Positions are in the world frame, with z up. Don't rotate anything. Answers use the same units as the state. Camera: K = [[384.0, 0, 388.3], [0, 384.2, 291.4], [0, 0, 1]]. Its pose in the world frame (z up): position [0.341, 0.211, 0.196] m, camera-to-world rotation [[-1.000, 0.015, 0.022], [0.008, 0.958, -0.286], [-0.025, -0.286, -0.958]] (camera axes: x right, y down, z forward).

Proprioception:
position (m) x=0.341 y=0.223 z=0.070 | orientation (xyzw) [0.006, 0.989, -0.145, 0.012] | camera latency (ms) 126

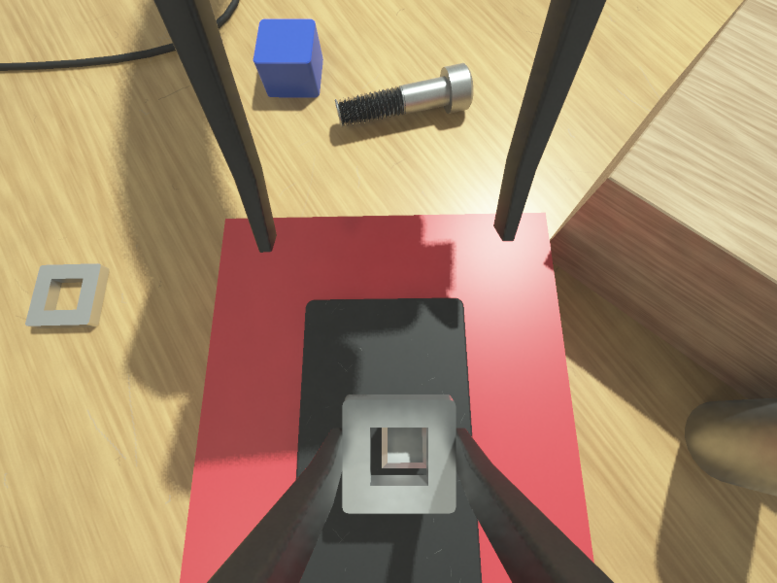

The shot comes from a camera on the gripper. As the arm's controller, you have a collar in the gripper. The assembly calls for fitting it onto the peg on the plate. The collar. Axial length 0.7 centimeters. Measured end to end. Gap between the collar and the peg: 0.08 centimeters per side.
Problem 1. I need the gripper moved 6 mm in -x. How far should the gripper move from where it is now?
x=-0.006 y=0.000 z=0.000

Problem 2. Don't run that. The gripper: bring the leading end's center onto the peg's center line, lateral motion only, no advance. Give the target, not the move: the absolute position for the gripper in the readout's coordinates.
x=0.339 y=0.223 z=0.070

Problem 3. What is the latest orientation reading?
[0.006, 0.989, -0.145, 0.012]
